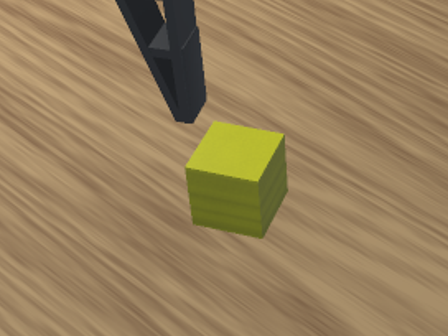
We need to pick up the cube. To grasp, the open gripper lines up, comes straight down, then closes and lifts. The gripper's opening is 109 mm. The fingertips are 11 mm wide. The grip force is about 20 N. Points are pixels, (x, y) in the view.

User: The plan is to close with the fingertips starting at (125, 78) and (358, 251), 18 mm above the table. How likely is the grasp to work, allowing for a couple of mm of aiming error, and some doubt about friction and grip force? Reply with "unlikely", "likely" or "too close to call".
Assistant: likely
